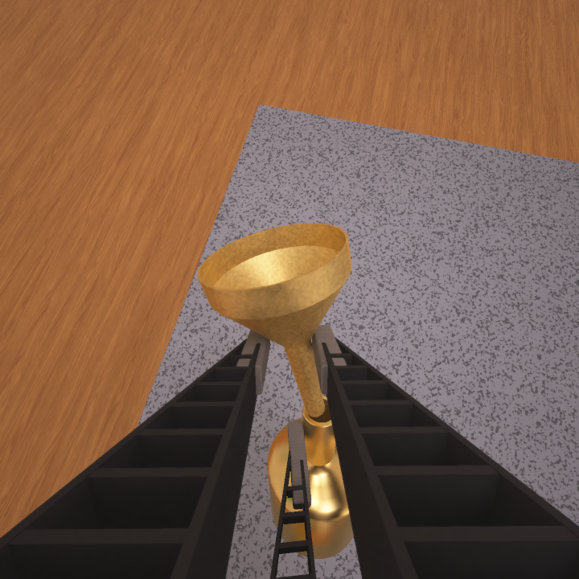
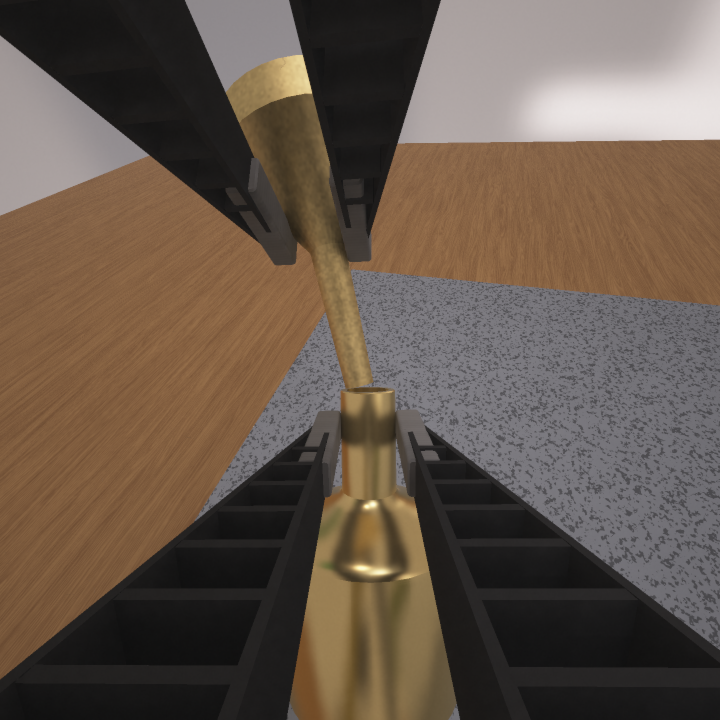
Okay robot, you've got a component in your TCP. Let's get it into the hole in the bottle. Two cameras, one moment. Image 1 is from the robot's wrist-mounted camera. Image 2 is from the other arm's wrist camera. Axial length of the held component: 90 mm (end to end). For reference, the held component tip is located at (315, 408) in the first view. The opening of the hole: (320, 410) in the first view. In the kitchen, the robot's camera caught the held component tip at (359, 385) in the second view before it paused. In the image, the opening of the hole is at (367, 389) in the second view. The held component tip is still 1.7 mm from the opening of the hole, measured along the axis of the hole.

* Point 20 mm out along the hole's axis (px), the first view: (322, 382)
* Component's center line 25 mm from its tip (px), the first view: (306, 375)
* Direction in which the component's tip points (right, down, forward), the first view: [0.22, 0.84, 0.49]
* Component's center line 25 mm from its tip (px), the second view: (343, 314)
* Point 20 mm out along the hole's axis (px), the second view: (366, 332)
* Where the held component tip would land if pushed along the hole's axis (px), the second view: (359, 389)
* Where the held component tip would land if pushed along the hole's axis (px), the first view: (315, 410)
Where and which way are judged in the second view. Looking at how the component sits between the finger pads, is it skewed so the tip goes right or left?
Right
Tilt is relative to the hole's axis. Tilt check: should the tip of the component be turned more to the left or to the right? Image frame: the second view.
left
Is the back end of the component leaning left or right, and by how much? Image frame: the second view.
Left, 12°
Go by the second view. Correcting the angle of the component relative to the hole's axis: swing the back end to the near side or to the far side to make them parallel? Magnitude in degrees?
0°
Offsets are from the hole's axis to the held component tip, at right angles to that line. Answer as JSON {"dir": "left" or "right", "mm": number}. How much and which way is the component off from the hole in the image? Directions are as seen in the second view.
{"dir": "left", "mm": 2.8}
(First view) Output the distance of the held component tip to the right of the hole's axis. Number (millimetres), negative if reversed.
-2.7
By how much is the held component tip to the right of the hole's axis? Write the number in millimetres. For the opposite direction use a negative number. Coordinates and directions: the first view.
-2.7
